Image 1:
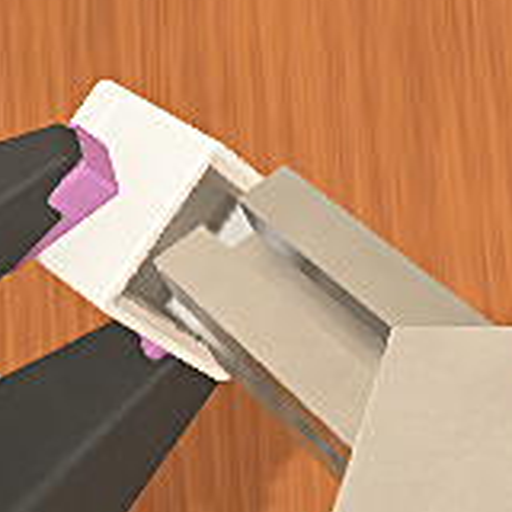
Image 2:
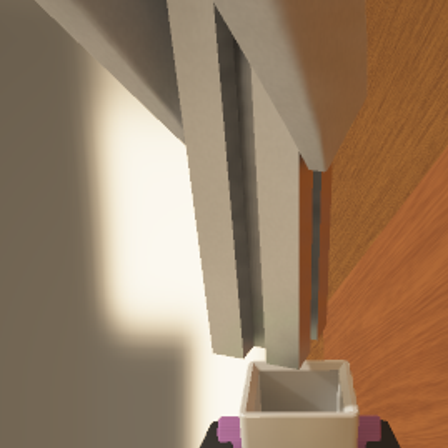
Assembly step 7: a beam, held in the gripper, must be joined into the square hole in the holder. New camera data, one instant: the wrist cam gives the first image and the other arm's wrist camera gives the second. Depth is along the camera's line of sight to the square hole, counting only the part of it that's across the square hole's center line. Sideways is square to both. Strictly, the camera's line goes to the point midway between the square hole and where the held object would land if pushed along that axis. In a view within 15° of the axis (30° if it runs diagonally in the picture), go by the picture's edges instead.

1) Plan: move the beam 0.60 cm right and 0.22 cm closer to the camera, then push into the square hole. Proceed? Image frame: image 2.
No. Tilt the beam's tail end 6 degrees farther from the camera, pivoting on its tip. Twist it 19 degrees counterclockwise, as seen from its tail end. Then make that move, and push it straight in.
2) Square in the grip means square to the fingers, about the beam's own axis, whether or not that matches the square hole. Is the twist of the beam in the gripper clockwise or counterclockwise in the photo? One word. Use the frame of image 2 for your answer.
counterclockwise
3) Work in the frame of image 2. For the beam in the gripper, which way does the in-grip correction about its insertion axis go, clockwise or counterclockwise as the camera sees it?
clockwise
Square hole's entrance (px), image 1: (222, 269)
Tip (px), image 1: (250, 267)
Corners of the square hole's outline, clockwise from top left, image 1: (217, 169), (308, 242), (226, 361), (126, 298)
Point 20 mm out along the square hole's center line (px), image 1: (311, 329)
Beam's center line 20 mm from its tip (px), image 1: (338, 344)
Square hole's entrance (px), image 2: (298, 385)
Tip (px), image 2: (271, 338)
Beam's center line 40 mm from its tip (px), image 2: (263, 141)
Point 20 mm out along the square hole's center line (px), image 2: (298, 304)
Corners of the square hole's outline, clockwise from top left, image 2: (258, 365), (338, 364), (345, 407), (252, 408)
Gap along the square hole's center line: 1.11 cm
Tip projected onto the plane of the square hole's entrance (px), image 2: (273, 381)
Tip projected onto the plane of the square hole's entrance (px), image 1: (201, 235)
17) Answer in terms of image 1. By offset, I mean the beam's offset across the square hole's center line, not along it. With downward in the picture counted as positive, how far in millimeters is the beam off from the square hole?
-2.2 mm
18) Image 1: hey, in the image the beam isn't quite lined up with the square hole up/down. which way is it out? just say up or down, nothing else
up
